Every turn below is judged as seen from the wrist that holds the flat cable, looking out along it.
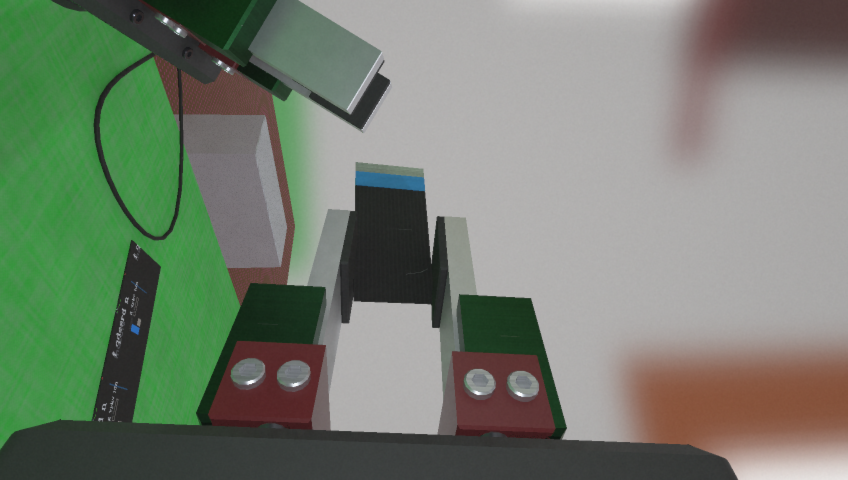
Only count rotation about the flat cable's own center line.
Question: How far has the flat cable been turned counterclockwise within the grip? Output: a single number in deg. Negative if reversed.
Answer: -8
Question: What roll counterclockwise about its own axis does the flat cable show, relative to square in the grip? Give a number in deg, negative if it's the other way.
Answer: -8
